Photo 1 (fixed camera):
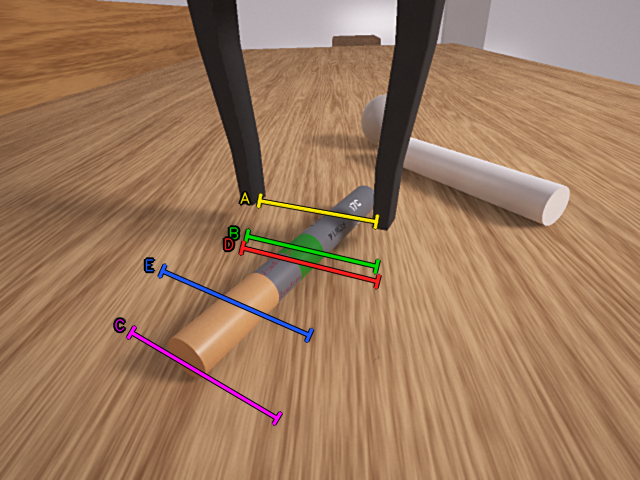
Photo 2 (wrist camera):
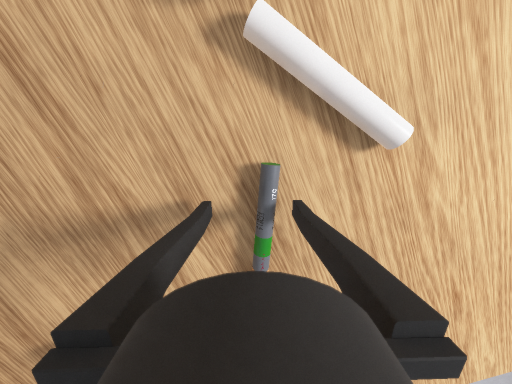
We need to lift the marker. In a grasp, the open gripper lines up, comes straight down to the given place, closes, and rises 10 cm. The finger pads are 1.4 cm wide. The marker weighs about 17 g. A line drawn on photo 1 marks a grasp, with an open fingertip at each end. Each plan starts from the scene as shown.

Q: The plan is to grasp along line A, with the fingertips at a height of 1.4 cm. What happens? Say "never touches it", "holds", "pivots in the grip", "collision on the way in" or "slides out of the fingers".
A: slides out of the fingers

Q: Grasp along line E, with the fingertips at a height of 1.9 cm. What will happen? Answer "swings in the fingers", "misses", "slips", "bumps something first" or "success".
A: misses
